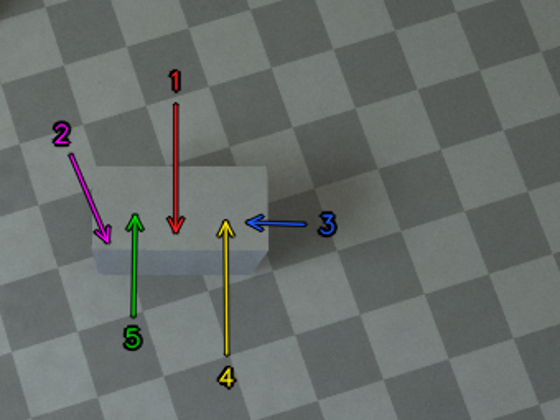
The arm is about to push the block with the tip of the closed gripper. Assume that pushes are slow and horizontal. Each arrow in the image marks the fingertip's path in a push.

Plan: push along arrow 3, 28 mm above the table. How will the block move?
It slides along with almost no turn.
